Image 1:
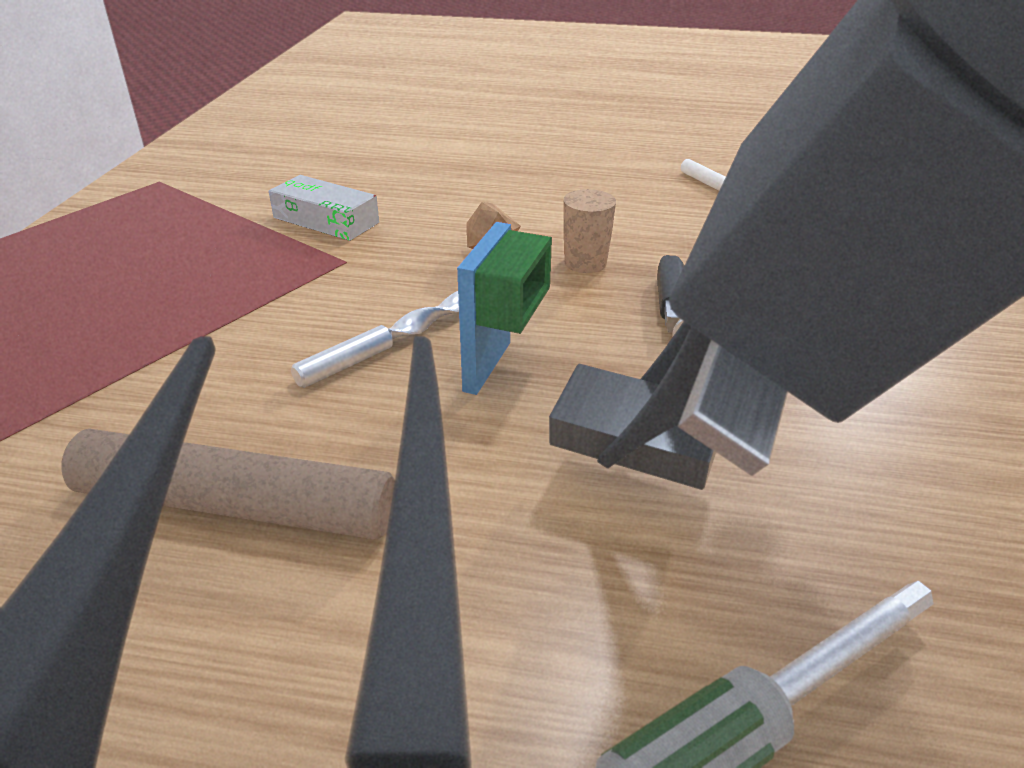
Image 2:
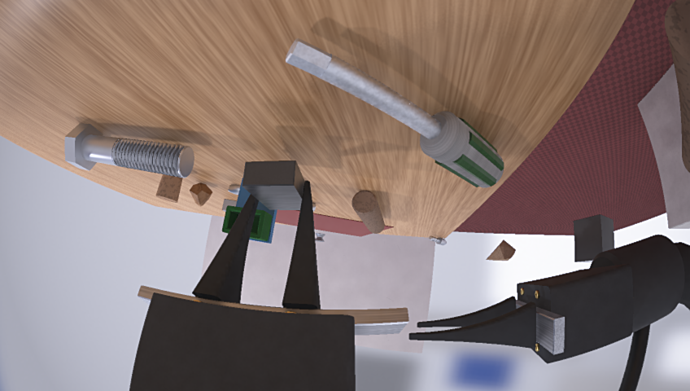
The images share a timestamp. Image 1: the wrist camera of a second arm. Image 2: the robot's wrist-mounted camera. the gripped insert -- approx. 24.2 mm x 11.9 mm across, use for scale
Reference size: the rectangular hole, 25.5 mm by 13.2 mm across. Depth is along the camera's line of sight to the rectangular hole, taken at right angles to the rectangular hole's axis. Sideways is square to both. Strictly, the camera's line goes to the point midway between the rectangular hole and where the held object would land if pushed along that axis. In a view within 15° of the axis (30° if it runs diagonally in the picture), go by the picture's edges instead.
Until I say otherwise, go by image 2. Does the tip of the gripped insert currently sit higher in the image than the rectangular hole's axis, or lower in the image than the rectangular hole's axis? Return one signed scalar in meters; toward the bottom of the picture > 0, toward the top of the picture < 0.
-0.0282
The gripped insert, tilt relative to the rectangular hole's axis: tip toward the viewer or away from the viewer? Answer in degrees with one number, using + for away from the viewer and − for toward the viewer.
3
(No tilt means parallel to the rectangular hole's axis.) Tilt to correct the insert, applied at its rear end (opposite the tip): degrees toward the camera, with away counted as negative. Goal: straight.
-3°
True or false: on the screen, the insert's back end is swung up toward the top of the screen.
True
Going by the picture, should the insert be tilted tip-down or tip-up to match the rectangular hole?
tip-up
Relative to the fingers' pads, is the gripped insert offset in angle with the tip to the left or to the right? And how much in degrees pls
0 deg
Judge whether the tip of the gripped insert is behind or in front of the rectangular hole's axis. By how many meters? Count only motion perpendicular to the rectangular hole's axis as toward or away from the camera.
in front, 0.0325 m
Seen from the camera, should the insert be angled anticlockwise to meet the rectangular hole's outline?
No
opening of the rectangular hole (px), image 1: x=536, y=284
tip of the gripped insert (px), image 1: x=563, y=403
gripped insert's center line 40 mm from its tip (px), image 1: x=694, y=439
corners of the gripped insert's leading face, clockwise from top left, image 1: x=576, y=365, x=576, y=390, x=548, y=442, x=548, y=416
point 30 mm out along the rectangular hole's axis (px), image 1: x=624, y=300
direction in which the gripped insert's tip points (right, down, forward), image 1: [-0.92, -0.25, 0.31]
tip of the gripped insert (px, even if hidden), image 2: x=289, y=200
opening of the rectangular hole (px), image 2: x=242, y=221
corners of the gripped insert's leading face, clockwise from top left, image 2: x=272, y=192, x=308, y=192, x=307, y=209, x=270, y=209
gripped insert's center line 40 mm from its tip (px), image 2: x=271, y=177
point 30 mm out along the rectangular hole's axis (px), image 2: x=222, y=212
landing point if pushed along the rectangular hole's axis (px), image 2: x=298, y=209
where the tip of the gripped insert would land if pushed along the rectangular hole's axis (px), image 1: x=493, y=387
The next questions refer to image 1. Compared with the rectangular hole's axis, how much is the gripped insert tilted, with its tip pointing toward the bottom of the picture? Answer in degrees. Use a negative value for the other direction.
-3
